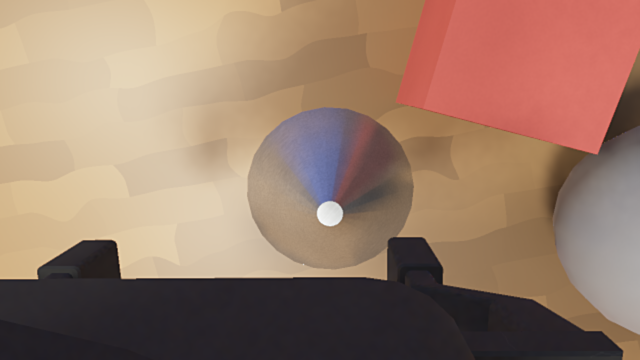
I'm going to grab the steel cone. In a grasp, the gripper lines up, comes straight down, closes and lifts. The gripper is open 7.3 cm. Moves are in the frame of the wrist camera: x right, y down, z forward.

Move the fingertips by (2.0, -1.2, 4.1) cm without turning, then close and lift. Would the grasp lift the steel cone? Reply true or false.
false

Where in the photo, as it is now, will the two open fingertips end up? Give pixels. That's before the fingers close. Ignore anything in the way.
(225, 207) and (424, 205)

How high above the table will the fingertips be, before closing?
1.7 cm

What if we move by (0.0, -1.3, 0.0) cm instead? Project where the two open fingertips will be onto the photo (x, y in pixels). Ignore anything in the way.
(120, 212) and (386, 210)

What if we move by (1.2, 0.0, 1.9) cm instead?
(185, 251) and (415, 249)
